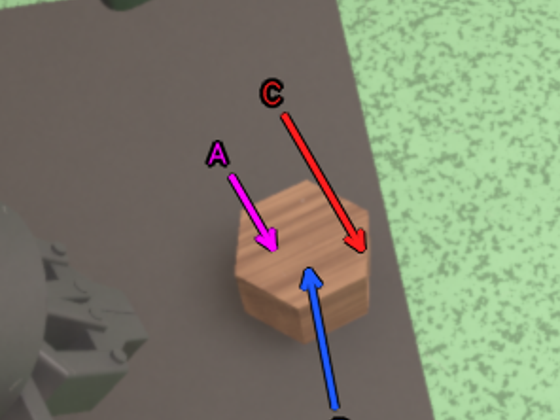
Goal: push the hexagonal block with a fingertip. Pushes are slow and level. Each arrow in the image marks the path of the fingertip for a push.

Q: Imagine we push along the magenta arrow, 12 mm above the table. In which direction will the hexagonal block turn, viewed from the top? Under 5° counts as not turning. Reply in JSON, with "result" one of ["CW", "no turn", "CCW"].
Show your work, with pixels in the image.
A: The push goes from (231, 176) to (272, 247).
In the image, it goes mostly down.
The center of mass is at (305, 262). Projected to the push's height, it's at (306, 267).
The push's line passes left of the center of mass.
Pushing down, left of the center of mass, turns it counterclockwise.
Answer: {"result": "CCW"}
